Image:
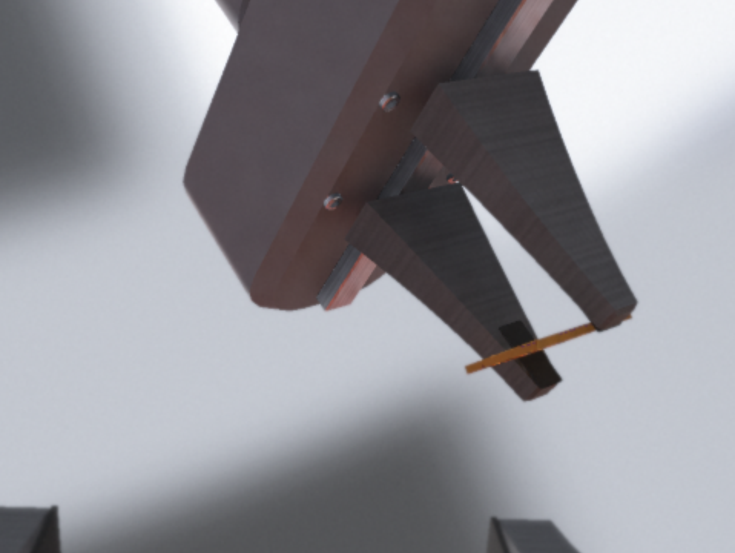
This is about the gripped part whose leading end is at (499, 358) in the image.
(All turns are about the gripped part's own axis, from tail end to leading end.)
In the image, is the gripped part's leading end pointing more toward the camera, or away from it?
toward

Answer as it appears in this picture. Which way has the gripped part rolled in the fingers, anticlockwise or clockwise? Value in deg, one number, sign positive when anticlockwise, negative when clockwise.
-20.3
